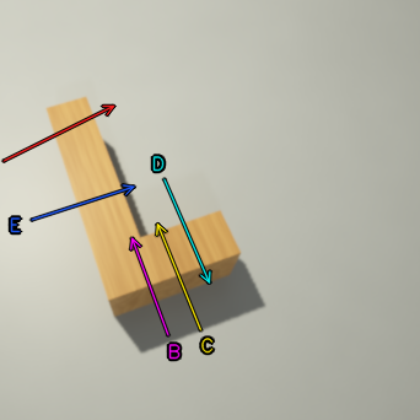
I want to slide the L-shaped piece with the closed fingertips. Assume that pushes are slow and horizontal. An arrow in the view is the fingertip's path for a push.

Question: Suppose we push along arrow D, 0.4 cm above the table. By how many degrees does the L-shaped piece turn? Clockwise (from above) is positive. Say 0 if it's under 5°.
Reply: 22
